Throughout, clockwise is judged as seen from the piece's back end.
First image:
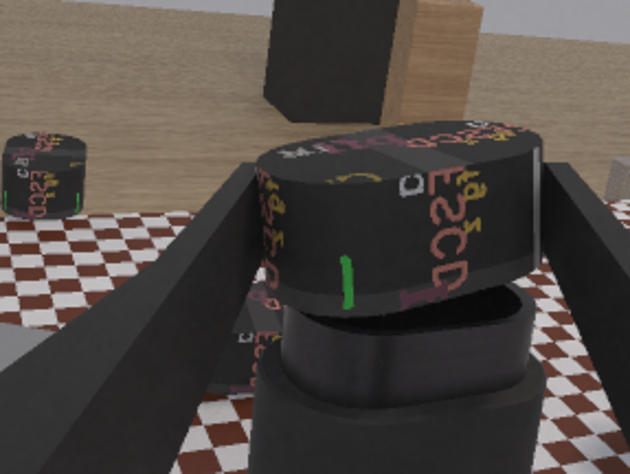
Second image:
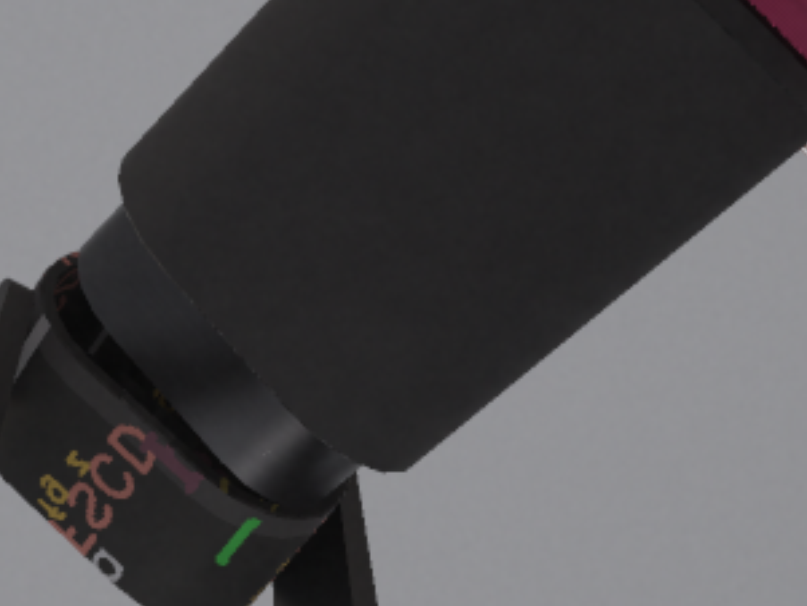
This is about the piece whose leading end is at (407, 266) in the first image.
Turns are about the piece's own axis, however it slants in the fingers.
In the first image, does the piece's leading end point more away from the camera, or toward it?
away

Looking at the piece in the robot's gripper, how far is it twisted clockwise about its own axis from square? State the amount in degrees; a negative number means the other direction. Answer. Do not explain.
-29

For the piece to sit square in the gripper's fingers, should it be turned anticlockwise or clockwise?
clockwise
